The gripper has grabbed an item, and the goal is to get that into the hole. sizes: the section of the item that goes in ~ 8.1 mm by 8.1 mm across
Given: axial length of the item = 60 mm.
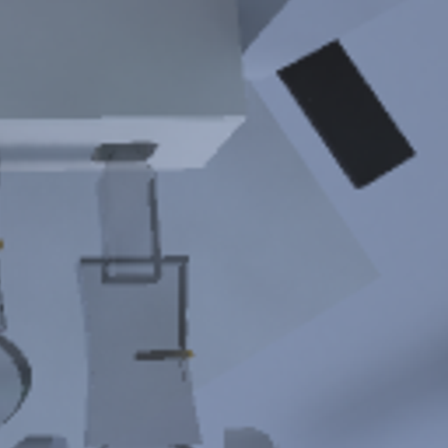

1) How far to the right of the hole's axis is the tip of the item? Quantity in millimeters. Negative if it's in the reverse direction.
0.0
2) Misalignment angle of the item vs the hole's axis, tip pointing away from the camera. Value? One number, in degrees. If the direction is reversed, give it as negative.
0
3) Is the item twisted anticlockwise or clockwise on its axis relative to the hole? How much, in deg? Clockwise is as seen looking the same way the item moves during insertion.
Can't tell exactly from this view: somewhere between 16° clockwise and 15° anticlockwise. A closer look or another angle would help.
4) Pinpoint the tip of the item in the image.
(123, 153)
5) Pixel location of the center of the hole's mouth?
(123, 152)
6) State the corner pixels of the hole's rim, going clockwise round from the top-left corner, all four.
(99, 143), (160, 142), (147, 161), (89, 162)
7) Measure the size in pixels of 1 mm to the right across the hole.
6.5
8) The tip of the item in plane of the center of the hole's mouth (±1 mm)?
Yes
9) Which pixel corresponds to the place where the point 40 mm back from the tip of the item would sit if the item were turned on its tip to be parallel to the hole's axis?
(140, 413)
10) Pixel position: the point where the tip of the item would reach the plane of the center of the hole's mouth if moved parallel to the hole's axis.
(123, 152)
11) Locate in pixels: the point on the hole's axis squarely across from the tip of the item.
(123, 153)
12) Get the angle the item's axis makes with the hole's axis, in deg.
0°
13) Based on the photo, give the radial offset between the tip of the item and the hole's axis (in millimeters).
0.0 mm
